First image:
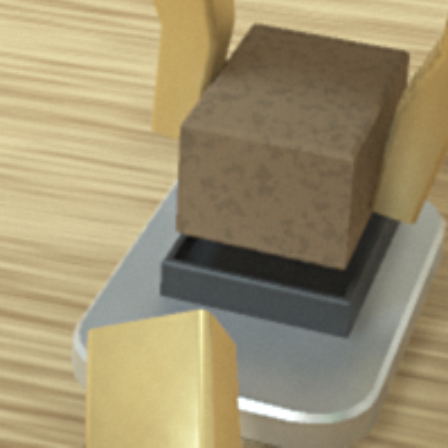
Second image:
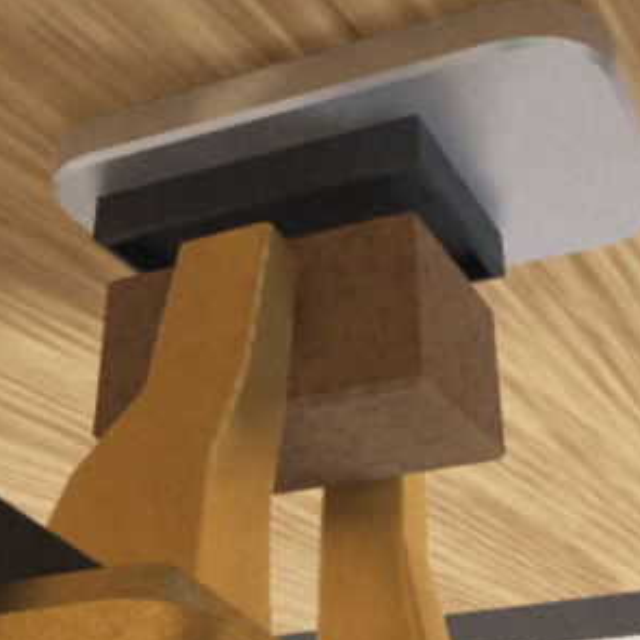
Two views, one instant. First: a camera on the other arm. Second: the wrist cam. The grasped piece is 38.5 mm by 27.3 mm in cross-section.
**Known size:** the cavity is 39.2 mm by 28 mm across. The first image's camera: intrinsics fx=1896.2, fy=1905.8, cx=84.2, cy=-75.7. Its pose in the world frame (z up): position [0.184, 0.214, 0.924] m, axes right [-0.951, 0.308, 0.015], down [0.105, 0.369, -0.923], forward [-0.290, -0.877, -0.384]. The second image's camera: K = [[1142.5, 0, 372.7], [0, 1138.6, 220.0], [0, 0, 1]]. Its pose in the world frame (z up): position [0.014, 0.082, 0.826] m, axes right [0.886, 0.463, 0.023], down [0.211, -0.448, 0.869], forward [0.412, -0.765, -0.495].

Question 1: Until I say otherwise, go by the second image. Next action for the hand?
It's lined up and straight, so guide it straight in.
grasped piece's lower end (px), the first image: [292, 194]
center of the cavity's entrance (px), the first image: [290, 216]
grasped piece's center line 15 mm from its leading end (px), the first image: [297, 112]
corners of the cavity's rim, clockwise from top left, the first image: [244, 146], [400, 177], [344, 297], [171, 258]
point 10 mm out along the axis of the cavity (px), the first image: [294, 163]
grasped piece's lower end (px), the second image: [306, 292]
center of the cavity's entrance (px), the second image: [306, 261]
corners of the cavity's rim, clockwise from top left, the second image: [107, 245], [413, 170], [493, 276], [223, 331]
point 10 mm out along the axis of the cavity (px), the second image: [306, 335]
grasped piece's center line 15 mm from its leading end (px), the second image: [306, 408]
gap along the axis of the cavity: 4.2 mm
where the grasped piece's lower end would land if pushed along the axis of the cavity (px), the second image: [307, 261]
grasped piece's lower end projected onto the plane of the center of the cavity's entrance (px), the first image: [290, 216]
